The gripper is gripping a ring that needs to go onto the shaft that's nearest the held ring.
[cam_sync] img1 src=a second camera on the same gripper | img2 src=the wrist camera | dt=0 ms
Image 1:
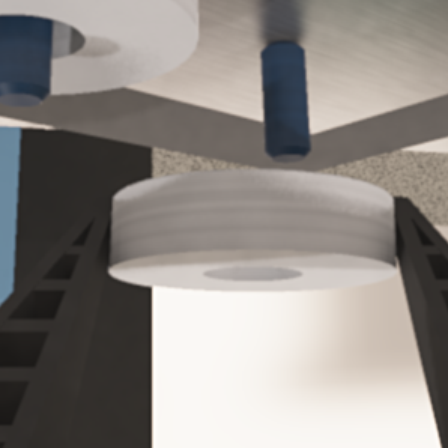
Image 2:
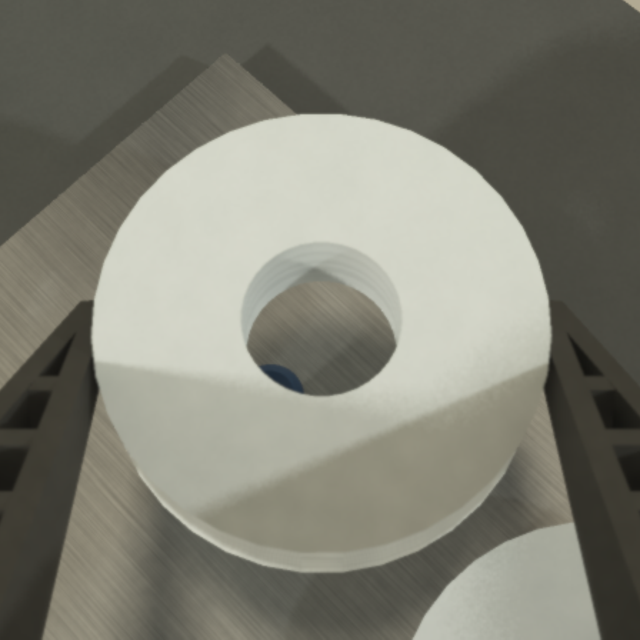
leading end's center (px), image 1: (253, 204)
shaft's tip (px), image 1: (288, 158)
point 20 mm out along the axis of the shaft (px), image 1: (294, 268)
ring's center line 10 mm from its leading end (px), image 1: (253, 258)
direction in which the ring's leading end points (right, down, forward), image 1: [0.00, -0.94, 0.35]
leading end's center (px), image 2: (321, 352)
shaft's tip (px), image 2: (268, 394)
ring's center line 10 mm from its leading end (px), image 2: (321, 325)
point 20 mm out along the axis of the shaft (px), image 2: (255, 340)
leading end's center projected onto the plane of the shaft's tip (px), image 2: (323, 371)
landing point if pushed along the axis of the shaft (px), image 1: (251, 163)

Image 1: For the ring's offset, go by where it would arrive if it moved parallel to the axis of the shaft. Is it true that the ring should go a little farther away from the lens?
No

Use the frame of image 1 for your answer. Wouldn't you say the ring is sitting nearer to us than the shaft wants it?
No

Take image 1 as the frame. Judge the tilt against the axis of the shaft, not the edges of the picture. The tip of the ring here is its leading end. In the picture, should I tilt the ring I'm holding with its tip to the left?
Yes

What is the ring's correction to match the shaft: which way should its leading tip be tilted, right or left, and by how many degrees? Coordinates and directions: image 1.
Left, 2 degrees

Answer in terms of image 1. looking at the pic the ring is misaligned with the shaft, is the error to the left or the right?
to the left

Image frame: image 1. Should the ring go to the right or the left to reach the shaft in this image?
The right

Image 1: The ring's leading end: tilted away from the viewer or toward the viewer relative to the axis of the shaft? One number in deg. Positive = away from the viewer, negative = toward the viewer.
1

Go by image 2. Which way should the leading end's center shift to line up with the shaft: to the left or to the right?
left

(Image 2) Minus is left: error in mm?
7 mm
